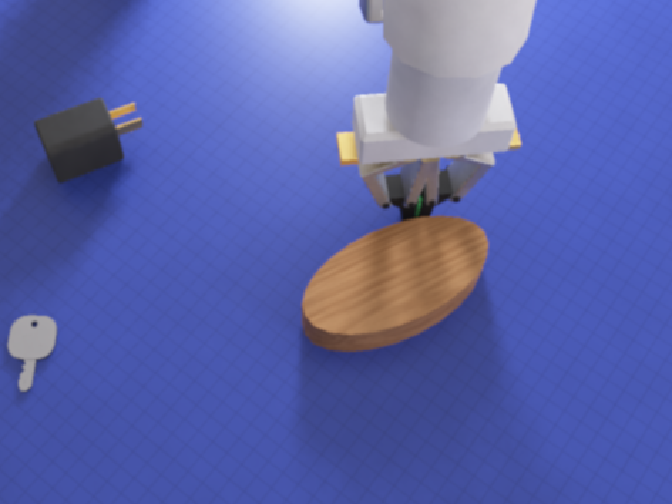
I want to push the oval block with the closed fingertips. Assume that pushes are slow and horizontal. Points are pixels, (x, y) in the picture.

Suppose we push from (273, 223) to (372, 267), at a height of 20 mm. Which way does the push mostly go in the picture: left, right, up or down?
right

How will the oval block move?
It slides along with almost no turn.
